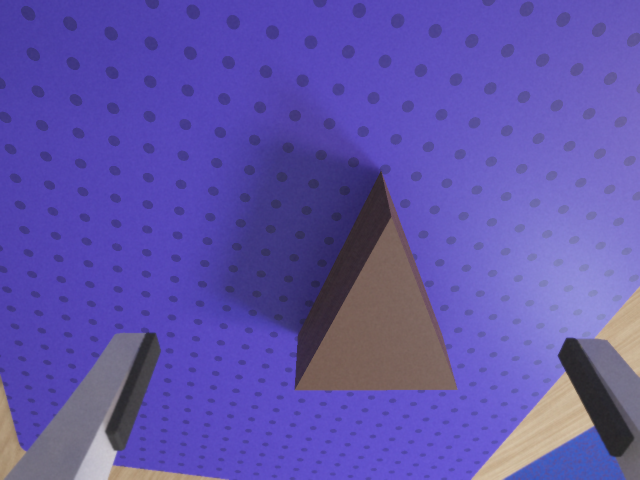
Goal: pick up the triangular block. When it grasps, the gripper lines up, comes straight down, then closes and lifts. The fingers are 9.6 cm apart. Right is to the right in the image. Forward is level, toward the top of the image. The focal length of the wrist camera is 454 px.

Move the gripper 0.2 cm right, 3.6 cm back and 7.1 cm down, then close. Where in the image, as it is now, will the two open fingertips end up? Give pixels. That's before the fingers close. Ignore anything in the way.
[231, 268] and [465, 271]

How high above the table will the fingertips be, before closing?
1.1 cm

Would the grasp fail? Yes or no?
No

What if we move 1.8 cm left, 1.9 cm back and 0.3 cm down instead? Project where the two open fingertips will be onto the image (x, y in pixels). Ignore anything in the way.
[109, 379] and [466, 383]

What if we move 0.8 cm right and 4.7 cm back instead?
[219, 448] and [539, 451]

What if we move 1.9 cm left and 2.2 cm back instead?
[106, 397] and [464, 401]

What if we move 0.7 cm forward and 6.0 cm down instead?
[207, 190] and [491, 194]
